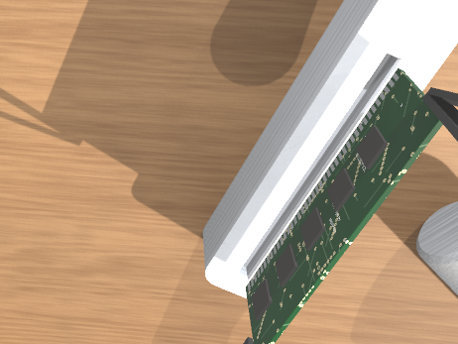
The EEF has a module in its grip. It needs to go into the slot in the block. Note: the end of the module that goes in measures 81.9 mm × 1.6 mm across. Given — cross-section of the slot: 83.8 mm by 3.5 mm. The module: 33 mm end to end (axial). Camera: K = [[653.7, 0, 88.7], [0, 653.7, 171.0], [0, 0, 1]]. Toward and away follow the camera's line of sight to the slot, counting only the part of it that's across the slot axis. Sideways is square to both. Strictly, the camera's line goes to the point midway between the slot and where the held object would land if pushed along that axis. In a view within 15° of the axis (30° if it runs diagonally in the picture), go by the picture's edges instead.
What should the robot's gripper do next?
It's lined up and straight, so slide it straight in.
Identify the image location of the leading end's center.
(316, 189)
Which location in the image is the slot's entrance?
(310, 177)
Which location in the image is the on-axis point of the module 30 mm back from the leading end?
(337, 247)
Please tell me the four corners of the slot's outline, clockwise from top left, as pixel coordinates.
(387, 54), (398, 59), (247, 277), (238, 273)
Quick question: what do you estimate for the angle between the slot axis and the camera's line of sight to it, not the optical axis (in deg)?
30°
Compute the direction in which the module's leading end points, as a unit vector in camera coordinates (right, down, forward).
[0.12, -0.47, 0.88]
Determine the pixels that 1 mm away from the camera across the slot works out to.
2.9
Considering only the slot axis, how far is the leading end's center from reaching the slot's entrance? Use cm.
0.7 cm
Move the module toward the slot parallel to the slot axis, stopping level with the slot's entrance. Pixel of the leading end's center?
(312, 178)
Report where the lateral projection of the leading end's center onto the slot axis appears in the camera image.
(314, 188)
